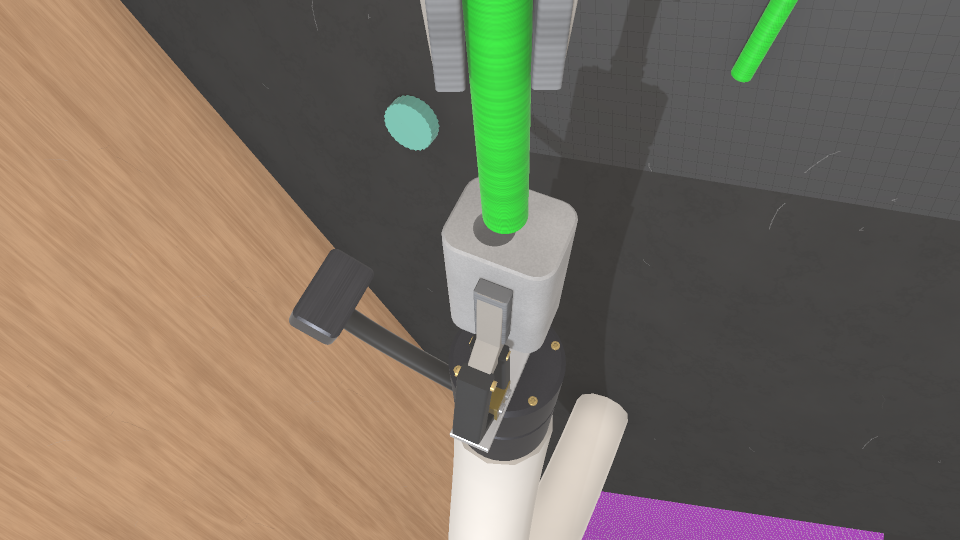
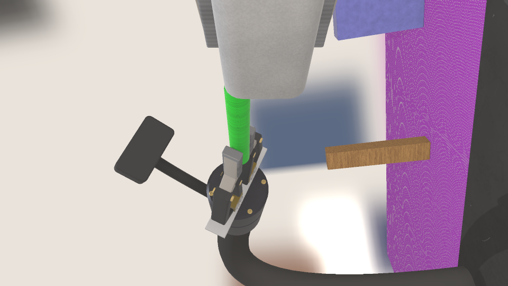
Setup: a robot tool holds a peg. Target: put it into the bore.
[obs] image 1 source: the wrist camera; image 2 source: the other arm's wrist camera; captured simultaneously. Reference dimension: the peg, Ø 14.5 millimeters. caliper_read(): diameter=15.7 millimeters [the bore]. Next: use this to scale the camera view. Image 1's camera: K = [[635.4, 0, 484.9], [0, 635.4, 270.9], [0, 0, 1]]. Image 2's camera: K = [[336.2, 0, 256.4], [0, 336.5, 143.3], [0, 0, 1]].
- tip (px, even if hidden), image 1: [505, 216]
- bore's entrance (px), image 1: [494, 227]
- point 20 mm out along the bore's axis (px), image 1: [495, 195]
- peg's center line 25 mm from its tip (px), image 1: [503, 167]
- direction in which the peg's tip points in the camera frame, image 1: [0.05, 0.47, 0.88]
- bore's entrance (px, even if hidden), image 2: [256, 67]
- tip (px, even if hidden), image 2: [237, 86]
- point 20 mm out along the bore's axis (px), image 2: [257, 91]
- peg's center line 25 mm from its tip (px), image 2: [238, 111]
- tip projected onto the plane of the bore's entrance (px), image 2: [233, 53]
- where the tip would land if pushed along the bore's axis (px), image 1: [503, 259]

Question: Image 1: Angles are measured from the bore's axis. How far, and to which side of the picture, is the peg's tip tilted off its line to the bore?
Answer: 2° to the right

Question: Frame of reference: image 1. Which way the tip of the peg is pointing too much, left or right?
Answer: It points too much to the right.

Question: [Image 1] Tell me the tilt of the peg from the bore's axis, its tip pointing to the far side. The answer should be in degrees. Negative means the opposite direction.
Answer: +1

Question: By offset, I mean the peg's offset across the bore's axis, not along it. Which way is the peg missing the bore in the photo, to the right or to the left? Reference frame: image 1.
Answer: It's missing it to the right.

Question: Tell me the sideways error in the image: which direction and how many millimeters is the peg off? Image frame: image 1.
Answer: Right, 3.5 mm

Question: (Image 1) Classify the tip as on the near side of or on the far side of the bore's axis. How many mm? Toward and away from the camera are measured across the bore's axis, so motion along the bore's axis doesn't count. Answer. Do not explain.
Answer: 13.0 mm to the near side

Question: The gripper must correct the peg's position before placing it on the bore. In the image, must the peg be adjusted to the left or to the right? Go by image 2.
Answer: To the right

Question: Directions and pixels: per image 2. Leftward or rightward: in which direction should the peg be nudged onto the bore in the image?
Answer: Rightward
